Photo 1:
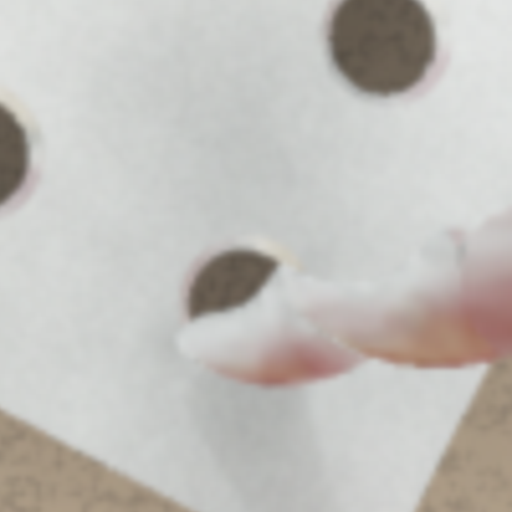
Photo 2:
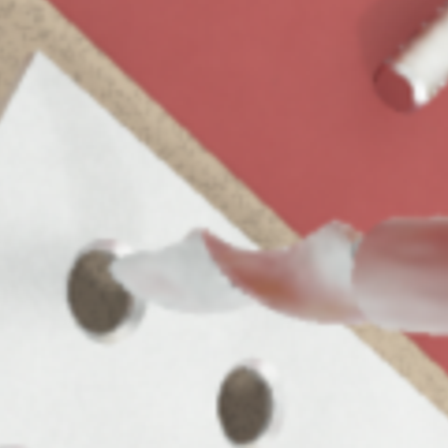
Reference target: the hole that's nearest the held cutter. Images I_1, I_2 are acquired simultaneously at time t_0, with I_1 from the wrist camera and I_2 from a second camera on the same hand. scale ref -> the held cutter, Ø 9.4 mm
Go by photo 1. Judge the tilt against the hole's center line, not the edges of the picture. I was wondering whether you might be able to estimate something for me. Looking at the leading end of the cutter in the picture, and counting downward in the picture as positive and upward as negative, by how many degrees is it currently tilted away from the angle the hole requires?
+4°

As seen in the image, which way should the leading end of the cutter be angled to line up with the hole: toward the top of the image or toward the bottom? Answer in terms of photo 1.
top

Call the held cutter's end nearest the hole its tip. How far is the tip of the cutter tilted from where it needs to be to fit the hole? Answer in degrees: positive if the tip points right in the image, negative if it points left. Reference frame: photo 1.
-11°

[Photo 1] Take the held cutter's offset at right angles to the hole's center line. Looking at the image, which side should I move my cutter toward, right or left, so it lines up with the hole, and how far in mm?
Right, 2.6 mm

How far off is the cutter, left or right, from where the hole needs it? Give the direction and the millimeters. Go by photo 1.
2.6 mm left

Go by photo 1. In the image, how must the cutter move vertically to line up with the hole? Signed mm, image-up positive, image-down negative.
+2.6 mm

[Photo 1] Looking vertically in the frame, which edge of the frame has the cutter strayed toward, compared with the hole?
The bottom edge
